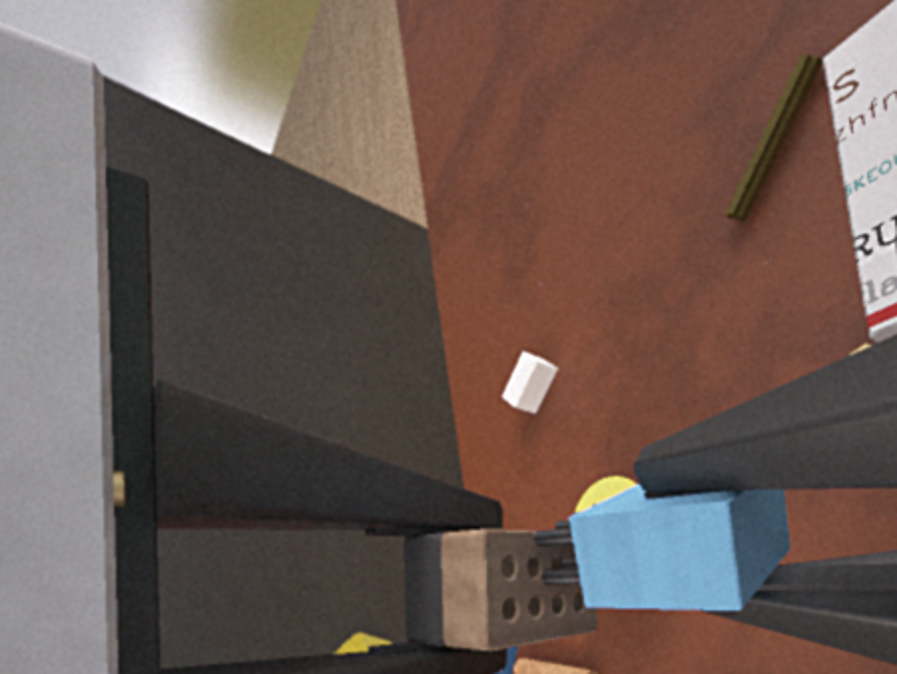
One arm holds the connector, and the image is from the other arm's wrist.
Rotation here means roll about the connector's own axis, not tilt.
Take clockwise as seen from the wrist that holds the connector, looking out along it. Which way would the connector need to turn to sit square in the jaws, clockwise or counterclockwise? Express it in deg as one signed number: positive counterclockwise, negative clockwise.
27.6

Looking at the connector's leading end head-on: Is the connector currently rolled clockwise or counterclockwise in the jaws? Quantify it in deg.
27.6 deg counterclockwise
